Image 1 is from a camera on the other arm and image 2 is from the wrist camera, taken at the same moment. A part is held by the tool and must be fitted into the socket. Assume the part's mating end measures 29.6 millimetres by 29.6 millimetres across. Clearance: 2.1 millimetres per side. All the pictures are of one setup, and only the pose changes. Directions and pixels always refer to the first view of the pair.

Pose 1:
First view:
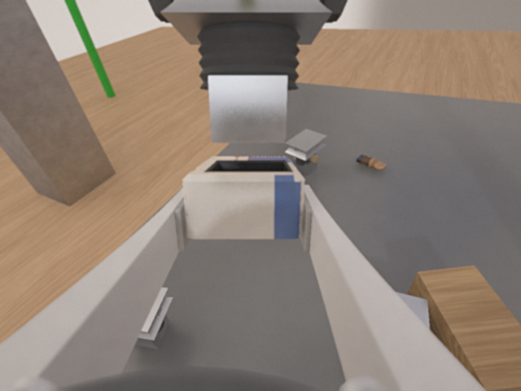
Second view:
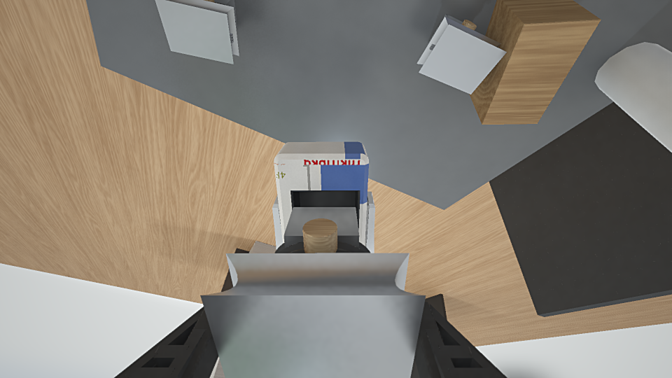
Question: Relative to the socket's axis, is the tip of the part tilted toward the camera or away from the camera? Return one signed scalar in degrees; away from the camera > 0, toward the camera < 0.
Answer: 0
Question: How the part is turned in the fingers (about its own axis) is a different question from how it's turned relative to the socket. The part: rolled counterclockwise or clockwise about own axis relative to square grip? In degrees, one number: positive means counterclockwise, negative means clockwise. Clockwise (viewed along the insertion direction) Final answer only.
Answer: 0
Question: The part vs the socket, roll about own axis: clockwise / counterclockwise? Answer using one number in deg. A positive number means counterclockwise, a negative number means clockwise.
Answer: 0
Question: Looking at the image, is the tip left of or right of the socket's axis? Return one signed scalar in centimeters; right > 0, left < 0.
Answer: 0.0
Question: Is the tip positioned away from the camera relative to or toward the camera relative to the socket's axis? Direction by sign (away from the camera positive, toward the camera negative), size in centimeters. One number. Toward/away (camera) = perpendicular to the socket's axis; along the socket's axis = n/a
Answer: 0.0
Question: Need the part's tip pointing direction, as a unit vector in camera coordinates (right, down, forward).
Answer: [0.00, 0.97, 0.25]
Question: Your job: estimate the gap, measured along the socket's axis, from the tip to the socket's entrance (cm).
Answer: 1.1 cm

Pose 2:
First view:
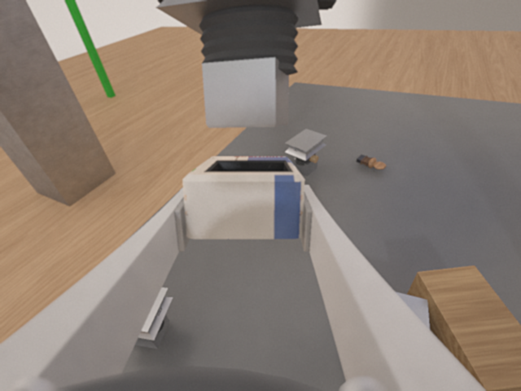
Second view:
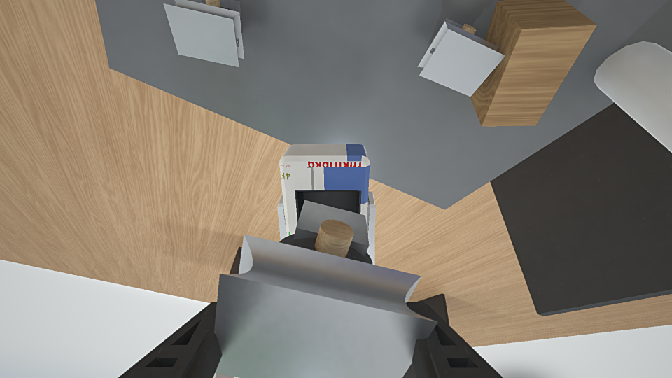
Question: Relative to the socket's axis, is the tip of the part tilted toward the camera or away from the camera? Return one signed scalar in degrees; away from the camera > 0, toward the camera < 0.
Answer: 0
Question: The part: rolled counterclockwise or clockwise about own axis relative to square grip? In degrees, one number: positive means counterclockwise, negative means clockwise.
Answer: -15
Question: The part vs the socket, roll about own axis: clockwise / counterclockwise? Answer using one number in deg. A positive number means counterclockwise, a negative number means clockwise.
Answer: -15
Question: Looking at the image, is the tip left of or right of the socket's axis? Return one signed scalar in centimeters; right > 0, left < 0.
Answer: 0.0
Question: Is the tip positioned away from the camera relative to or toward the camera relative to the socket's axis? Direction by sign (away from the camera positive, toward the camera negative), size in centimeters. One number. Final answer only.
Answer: 0.3
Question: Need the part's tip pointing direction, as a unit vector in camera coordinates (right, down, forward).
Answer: [0.02, 0.97, 0.26]
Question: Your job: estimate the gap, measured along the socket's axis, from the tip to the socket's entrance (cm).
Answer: 1.7 cm

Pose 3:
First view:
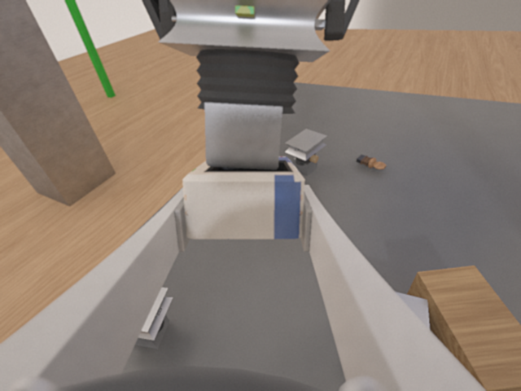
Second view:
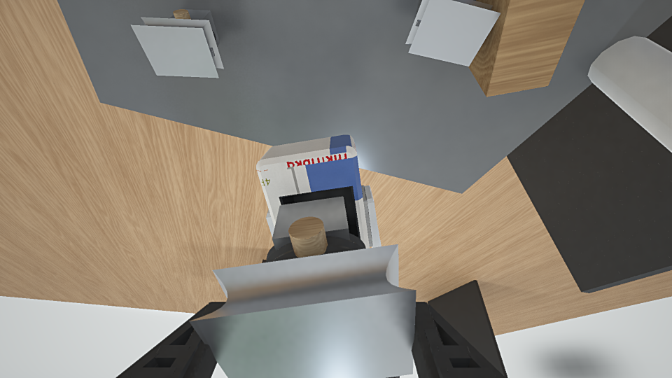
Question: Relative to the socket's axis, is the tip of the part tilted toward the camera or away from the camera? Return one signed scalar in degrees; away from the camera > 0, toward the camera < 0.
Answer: 6
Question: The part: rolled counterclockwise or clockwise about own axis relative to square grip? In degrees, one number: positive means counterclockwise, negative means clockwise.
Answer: 7
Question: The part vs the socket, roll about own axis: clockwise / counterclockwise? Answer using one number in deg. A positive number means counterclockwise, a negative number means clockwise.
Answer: -2
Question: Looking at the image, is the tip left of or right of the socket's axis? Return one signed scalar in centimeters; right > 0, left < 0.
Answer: -0.2
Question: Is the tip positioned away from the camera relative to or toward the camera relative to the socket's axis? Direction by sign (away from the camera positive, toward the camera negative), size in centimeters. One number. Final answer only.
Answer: 0.1
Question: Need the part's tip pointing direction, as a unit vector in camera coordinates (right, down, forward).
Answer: [-0.05, 0.94, 0.35]
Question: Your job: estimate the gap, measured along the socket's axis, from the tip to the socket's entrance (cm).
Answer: 0.2 cm

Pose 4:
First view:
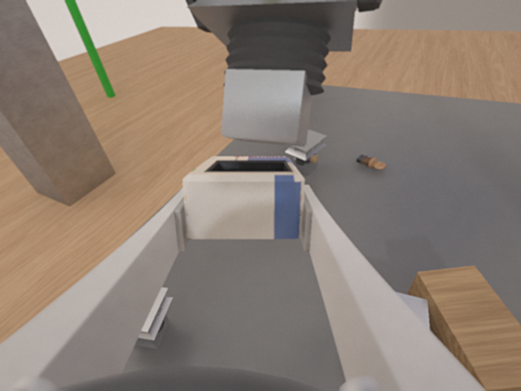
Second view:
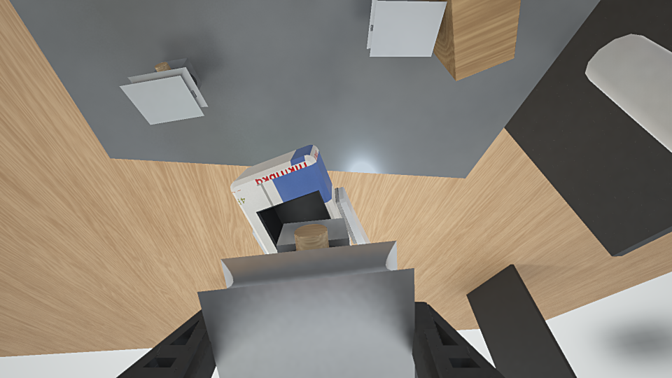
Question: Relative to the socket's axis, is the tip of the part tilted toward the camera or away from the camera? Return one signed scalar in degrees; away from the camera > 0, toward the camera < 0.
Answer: -6
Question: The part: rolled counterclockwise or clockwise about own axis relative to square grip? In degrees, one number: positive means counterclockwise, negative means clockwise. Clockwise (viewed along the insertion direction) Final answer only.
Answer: 4
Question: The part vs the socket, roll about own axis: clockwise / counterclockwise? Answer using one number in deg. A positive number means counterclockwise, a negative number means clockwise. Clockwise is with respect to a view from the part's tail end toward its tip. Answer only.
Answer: -16
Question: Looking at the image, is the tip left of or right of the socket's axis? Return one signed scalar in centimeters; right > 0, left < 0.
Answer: 0.7
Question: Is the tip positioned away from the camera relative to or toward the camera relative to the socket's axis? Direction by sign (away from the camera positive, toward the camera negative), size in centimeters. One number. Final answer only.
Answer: -0.7
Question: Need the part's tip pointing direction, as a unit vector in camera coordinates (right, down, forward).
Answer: [-0.10, 0.98, 0.15]
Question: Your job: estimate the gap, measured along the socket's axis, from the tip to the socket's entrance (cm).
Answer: 1.1 cm

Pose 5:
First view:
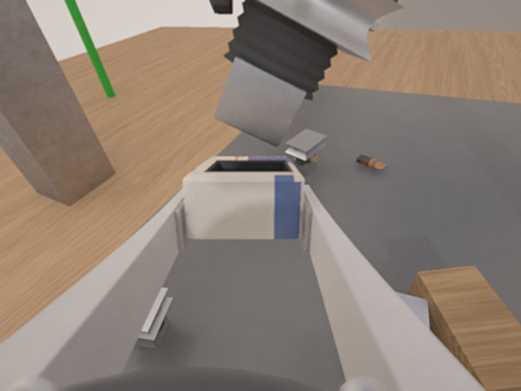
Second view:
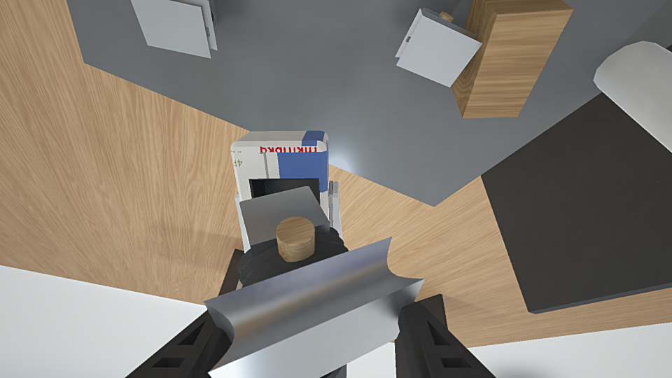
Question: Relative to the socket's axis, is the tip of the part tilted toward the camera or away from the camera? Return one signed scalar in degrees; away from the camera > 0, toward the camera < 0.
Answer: 18
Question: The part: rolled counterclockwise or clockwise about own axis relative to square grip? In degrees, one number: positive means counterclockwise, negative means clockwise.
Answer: -4
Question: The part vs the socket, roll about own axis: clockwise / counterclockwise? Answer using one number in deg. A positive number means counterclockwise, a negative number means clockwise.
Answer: 0
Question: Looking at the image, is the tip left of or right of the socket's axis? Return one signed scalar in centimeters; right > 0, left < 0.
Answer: 0.0
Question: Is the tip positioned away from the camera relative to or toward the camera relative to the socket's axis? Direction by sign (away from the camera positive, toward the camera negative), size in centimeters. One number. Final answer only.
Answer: 0.6
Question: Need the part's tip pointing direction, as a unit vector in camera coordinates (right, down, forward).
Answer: [-0.41, 0.78, 0.47]
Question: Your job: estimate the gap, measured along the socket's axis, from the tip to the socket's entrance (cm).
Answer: 1.8 cm

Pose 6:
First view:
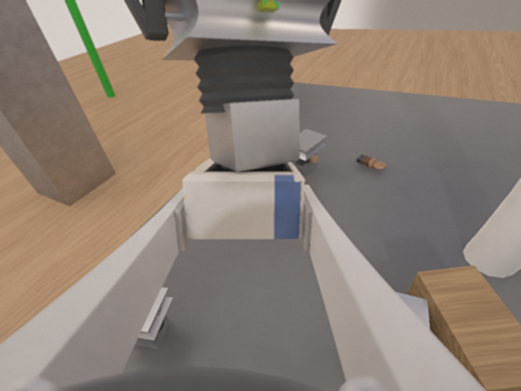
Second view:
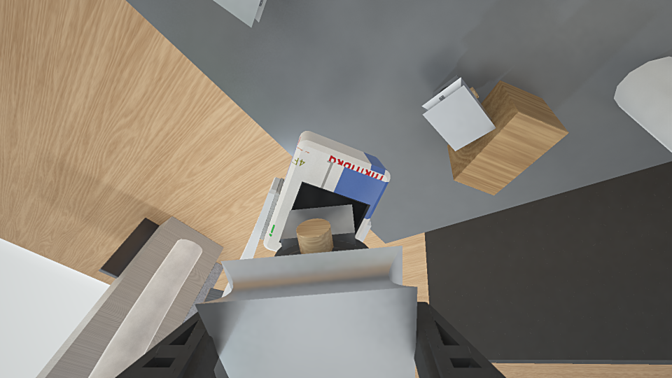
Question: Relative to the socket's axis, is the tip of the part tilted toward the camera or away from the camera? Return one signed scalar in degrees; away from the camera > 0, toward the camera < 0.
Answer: 3
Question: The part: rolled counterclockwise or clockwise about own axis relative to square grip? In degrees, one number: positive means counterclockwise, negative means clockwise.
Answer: 6
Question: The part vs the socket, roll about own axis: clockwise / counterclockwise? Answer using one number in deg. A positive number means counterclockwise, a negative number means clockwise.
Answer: 29
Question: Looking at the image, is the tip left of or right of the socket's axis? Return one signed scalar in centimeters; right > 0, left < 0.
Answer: 0.1
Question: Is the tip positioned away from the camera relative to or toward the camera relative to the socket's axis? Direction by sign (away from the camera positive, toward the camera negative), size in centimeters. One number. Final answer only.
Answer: -0.3
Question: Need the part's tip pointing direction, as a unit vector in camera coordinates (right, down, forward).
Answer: [0.06, 0.95, 0.31]
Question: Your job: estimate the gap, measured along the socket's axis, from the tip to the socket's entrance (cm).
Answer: 0.2 cm
